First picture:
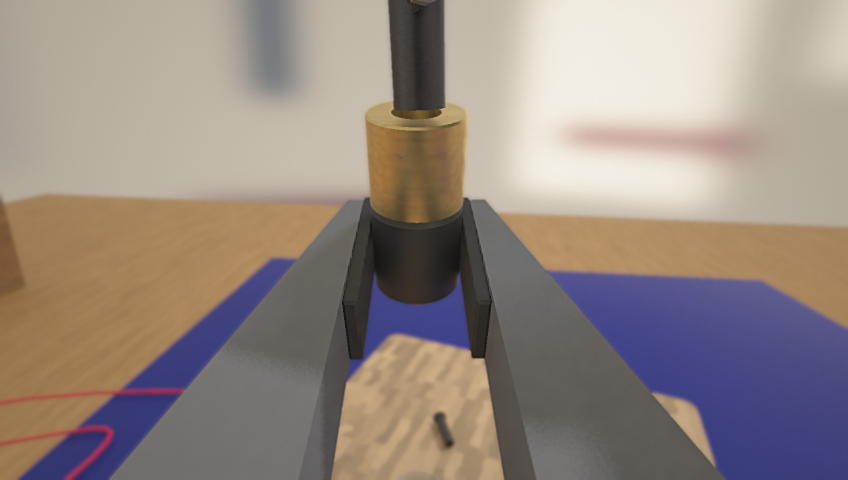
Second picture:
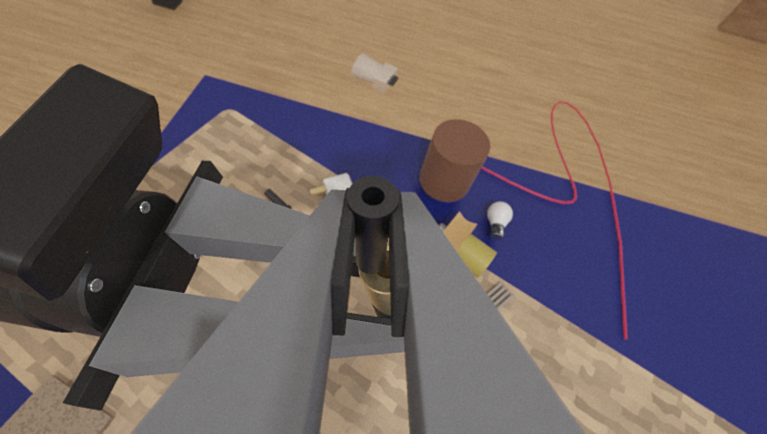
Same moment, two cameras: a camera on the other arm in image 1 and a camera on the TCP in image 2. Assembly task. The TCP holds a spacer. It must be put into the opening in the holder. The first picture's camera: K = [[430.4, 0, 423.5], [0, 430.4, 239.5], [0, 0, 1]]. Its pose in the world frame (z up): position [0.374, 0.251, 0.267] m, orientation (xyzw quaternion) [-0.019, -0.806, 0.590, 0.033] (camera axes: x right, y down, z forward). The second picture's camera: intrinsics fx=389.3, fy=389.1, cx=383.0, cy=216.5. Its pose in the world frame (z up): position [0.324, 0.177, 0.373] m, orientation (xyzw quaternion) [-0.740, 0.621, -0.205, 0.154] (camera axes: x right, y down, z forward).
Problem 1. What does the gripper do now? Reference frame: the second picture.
Tilt the spacer's back end 10° left and 3° to the far side, pivoting on its leading end. Move the spacer 0.005 m right and 0.002 m to the near side. Then guide it straight in.
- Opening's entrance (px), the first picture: (416, 111)
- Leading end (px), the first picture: (419, 107)
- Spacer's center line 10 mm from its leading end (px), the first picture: (417, 43)
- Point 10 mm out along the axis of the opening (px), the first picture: (416, 52)
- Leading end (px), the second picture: (370, 260)
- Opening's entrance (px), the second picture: (389, 264)
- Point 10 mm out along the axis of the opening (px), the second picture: (384, 248)
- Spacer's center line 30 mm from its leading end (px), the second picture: (372, 201)
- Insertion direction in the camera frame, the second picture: [0.13, 0.55, 0.83]
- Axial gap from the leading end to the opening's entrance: 0.002 m
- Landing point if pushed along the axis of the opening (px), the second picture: (372, 263)
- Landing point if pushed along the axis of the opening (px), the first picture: (419, 120)
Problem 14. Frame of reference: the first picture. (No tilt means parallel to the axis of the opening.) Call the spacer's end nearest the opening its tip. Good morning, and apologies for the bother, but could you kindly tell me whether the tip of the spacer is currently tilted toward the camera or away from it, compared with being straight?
Toward
